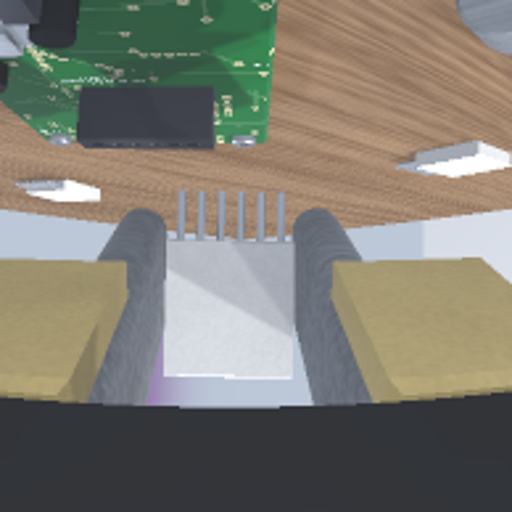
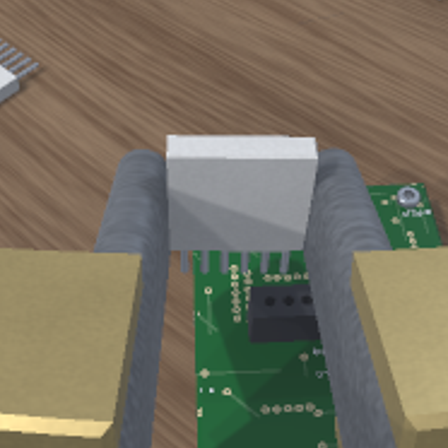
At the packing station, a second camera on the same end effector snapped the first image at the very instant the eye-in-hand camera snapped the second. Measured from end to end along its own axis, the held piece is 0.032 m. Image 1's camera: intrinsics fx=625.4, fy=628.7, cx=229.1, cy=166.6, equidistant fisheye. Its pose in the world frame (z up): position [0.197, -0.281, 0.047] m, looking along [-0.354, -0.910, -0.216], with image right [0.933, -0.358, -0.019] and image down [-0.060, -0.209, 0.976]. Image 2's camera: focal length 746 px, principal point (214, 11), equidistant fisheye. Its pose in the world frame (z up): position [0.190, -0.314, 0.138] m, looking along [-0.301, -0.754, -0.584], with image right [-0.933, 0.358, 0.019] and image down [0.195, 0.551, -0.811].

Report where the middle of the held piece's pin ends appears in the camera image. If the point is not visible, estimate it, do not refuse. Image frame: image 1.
(231, 191)
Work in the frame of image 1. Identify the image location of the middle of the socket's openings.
(145, 144)
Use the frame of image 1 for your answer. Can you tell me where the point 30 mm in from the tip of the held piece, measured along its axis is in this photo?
(228, 362)
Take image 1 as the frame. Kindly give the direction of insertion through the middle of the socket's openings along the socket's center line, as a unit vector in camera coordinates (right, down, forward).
[0.02, -0.98, 0.22]
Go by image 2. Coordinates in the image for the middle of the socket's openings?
(316, 299)
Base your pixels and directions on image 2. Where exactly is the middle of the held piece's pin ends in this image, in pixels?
(234, 270)
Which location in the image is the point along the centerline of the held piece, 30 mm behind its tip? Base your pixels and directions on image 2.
(241, 156)
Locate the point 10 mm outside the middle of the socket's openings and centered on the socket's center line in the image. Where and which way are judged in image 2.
(323, 269)
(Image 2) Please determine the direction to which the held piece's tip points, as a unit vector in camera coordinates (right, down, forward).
[-0.02, 0.81, 0.58]
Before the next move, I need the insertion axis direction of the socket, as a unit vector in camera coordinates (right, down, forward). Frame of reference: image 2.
[-0.02, 0.81, 0.58]
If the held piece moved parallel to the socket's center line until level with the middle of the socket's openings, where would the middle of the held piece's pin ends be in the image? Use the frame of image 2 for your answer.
(232, 294)
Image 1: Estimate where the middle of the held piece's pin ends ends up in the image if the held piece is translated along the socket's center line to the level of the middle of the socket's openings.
(232, 147)
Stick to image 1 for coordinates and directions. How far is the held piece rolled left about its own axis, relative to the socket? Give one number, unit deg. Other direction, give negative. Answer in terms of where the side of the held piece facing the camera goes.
-2
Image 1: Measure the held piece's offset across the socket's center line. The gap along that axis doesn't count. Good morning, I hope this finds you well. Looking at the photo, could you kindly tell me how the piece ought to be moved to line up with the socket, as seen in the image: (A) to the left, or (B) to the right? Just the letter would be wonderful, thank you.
A
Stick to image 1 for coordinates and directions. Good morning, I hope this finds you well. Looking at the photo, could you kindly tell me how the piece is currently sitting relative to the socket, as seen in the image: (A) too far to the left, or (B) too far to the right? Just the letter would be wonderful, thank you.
B
